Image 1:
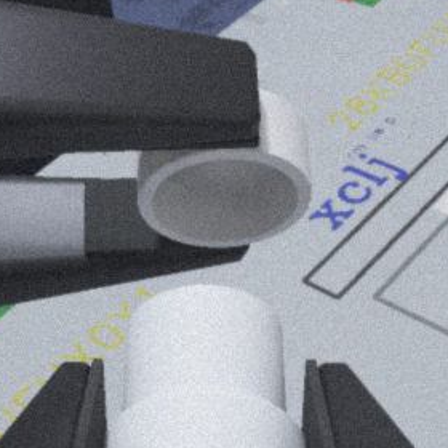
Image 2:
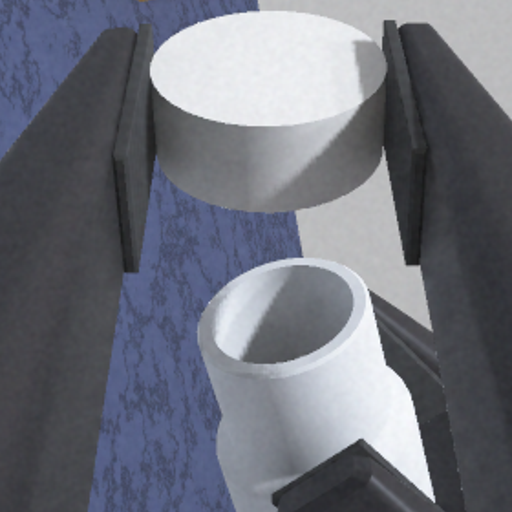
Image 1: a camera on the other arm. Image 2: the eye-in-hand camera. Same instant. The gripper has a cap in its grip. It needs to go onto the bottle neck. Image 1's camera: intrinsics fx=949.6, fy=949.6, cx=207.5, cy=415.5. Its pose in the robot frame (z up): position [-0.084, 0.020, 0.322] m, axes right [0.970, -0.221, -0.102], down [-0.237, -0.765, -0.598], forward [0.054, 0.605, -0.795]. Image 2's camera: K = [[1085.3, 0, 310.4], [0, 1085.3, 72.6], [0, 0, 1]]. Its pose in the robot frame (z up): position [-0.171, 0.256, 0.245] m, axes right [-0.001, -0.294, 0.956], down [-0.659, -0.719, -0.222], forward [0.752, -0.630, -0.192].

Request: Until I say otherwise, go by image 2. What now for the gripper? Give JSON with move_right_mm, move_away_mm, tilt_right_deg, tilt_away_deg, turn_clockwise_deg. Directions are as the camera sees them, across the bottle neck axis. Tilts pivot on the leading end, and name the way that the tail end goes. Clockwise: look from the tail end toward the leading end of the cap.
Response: {"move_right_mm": -4.8, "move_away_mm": -3.0, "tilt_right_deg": -12, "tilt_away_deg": 4, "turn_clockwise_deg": 0}
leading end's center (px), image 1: (225, 203)
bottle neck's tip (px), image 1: (204, 333)
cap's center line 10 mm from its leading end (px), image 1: (222, 157)
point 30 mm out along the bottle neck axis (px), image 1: (204, 205)
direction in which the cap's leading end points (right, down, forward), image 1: [0.04, 0.94, -0.35]
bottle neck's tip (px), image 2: (282, 311)
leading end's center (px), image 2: (270, 145)
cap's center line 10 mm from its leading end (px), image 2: (269, 84)
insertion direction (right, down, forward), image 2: [0.21, 0.87, 0.45]
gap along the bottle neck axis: 26.5 mm
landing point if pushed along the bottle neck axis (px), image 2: (309, 290)
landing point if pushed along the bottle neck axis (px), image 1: (226, 317)
